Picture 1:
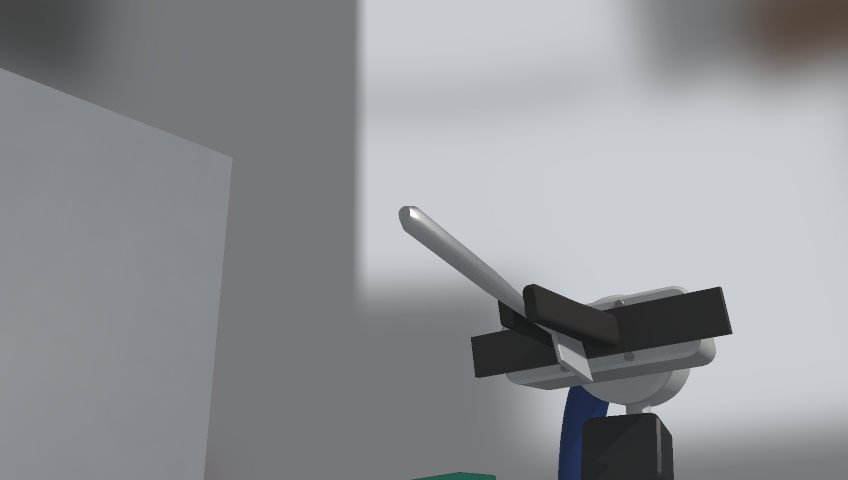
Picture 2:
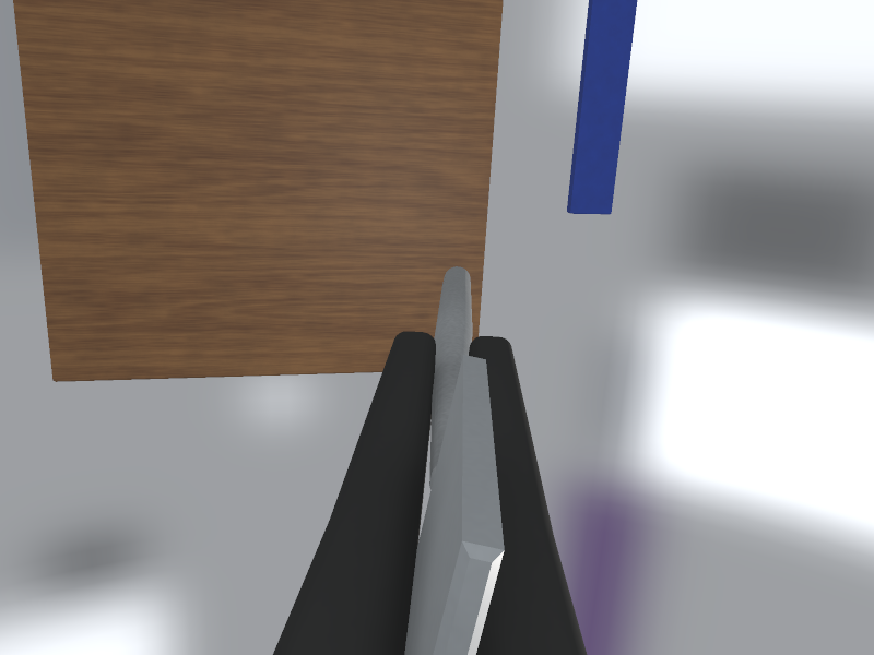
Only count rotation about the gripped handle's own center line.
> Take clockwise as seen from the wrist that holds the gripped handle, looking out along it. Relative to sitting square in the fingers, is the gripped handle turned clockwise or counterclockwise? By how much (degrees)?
9° clockwise
